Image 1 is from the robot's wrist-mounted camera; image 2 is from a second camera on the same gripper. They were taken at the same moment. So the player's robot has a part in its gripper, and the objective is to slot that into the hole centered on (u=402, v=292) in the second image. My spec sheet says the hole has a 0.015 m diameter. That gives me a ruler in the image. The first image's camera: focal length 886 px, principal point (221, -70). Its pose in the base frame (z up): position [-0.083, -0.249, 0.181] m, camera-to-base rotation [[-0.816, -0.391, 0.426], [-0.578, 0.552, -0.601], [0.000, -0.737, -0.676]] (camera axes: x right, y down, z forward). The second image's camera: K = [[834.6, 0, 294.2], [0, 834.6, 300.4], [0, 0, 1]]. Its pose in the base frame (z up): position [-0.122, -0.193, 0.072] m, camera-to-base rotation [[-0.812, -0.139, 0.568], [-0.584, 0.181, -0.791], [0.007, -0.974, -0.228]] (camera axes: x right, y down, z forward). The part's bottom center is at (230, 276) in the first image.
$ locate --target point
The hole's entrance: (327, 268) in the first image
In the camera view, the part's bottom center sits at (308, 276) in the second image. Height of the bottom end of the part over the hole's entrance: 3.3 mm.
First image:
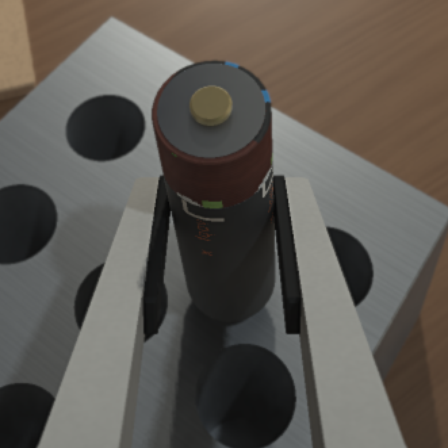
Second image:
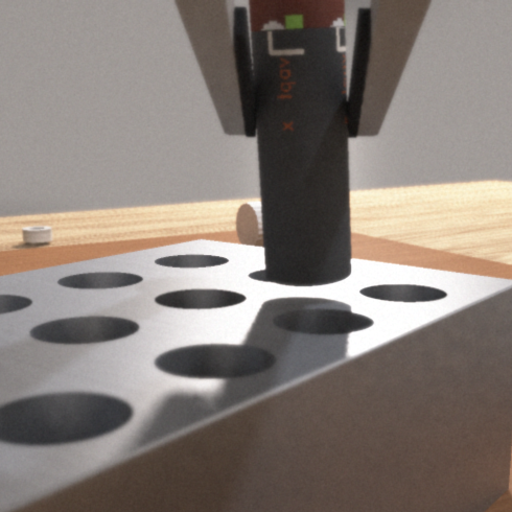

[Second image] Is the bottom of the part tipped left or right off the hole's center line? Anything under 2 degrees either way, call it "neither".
right
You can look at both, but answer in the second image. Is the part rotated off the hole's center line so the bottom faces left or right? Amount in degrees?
right, 3 degrees
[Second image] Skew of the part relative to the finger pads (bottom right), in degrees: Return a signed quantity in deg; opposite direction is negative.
3
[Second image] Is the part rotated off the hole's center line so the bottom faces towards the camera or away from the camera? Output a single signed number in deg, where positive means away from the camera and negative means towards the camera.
5
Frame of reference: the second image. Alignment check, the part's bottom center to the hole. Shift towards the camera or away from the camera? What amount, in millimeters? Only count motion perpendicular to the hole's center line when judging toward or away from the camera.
away, 4.1 mm
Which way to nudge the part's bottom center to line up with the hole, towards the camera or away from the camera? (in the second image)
away
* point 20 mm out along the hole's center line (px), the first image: (338, 204)
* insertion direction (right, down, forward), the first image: [0.00, 0.74, 0.68]
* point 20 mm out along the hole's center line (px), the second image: (407, 173)
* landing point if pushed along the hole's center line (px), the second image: (308, 295)
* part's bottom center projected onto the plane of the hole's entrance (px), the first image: (230, 286)
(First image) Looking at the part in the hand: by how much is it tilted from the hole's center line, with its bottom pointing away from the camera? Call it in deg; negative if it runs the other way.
5
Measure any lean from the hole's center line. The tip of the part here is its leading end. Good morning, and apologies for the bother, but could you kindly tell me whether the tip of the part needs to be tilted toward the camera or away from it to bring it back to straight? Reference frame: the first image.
Toward
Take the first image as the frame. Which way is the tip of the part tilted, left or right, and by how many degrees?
Right, 2 degrees
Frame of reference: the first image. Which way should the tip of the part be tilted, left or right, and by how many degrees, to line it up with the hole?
Left, 2 degrees
